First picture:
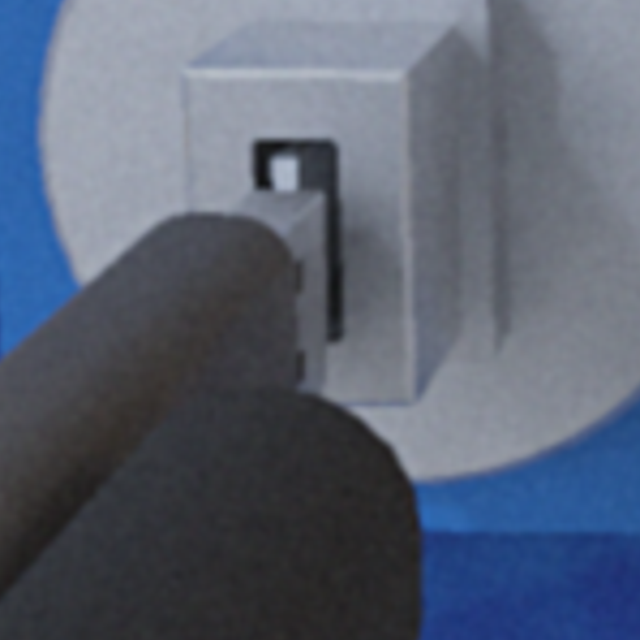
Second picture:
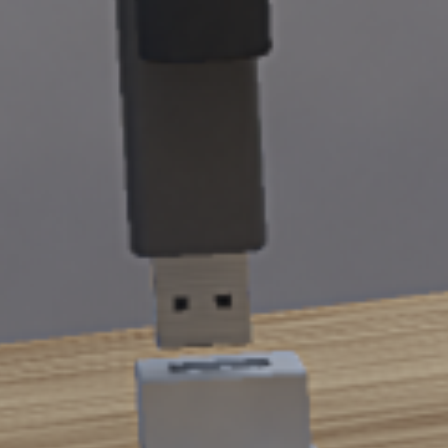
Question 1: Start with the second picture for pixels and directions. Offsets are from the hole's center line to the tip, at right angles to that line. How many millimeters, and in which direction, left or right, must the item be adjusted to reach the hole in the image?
1.8 mm, right

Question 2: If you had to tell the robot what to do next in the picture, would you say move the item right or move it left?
I'd say move it right.

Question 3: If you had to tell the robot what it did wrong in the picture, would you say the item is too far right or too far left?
I'd say it's too far left.
